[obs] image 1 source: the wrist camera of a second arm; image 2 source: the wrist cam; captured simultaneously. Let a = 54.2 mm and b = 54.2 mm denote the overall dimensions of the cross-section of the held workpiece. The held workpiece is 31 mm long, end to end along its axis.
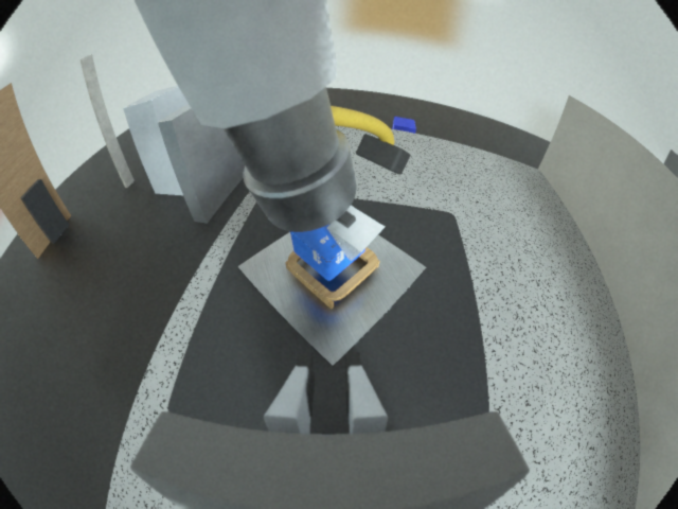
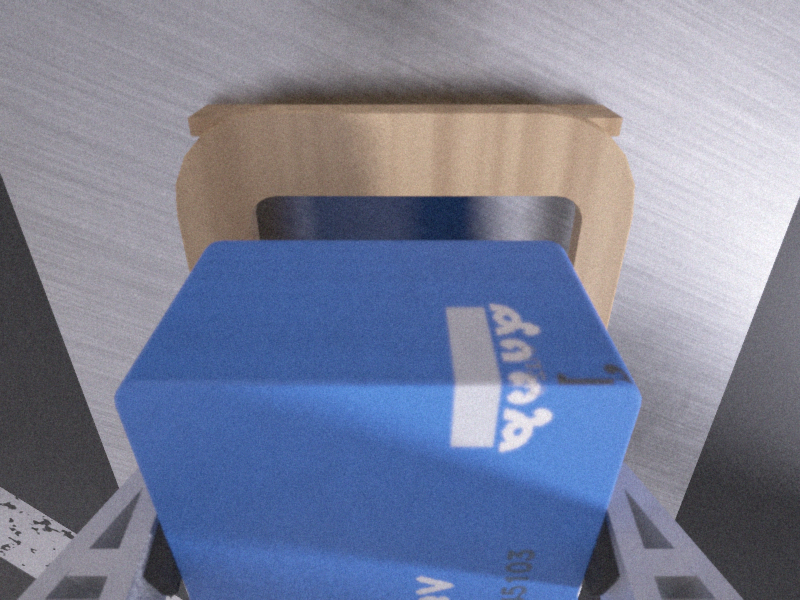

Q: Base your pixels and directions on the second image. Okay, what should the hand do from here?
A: Tilt the held workpiece's rear end 3° towards the camera, pivoting on its leading end. Move the held workpiece 5.1 mm right. Then slide it straight in.
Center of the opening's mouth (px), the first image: [332, 261]
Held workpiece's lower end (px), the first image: [329, 250]
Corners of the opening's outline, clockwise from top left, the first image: [294, 261], [332, 234], [370, 261], [332, 293]
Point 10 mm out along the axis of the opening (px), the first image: [332, 255]
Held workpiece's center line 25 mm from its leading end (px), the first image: [328, 233]
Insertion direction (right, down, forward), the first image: [-0.04, 0.65, 0.76]
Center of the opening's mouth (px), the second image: [414, 336]
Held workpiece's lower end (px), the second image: [386, 379]
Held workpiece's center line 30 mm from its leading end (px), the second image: [382, 535]
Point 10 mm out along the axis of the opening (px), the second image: [415, 368]
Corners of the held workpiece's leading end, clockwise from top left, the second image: [199, 239], [568, 239], [523, 481], [253, 482]
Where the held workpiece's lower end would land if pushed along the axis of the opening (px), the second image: [388, 336]
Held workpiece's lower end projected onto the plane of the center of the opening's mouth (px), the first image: [329, 258]
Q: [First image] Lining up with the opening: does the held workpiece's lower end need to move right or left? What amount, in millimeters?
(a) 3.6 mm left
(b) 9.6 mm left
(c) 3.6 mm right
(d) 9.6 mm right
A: c
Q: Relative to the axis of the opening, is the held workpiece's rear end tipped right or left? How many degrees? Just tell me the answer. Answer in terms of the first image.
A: Left, 2°
